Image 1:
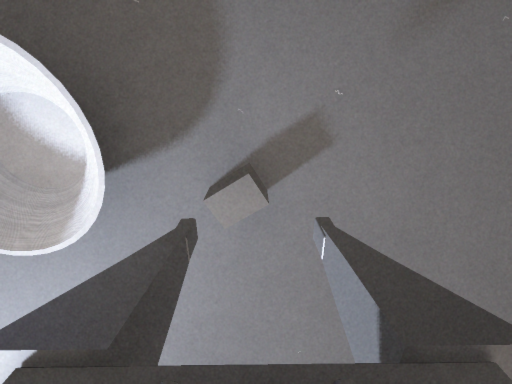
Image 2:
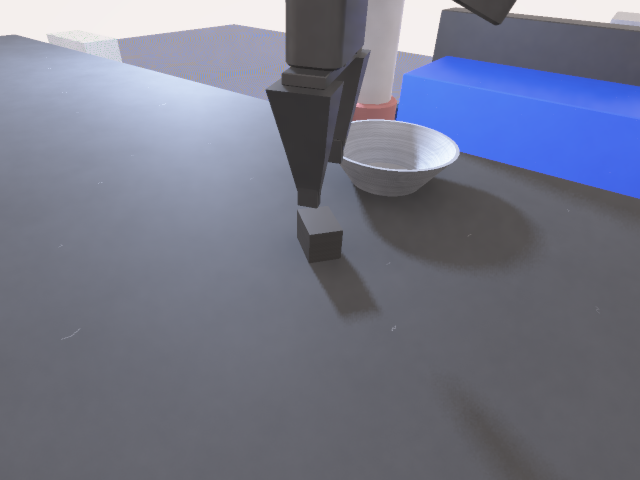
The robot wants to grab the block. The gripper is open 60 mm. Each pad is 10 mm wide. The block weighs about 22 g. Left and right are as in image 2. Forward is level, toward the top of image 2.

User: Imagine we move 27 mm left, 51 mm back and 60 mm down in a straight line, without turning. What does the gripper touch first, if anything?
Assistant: The block
